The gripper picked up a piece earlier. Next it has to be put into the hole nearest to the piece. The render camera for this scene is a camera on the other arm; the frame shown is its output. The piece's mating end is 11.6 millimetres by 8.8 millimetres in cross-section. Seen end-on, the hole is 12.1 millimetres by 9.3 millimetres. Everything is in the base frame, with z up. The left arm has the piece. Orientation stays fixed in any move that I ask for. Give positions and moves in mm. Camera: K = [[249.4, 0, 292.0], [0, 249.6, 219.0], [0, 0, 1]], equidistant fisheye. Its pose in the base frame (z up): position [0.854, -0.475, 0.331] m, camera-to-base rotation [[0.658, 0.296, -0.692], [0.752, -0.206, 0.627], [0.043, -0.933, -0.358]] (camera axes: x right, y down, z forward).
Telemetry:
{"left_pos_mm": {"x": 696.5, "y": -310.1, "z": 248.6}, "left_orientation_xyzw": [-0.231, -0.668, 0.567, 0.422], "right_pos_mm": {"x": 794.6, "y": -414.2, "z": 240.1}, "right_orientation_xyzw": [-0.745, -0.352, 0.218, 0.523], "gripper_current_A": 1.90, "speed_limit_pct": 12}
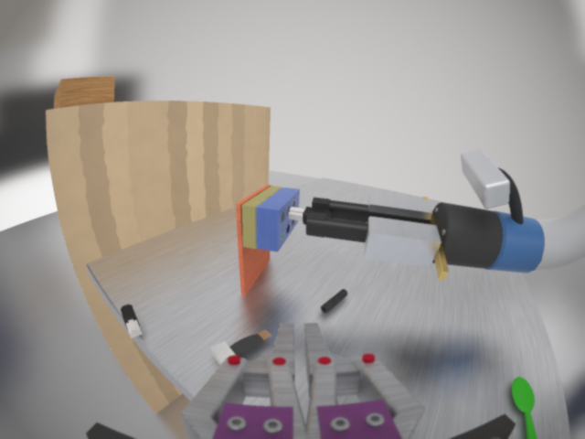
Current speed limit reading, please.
12%
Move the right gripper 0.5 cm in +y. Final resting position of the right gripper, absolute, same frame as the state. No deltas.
{"x": 794.6, "y": -409.2, "z": 240.1}
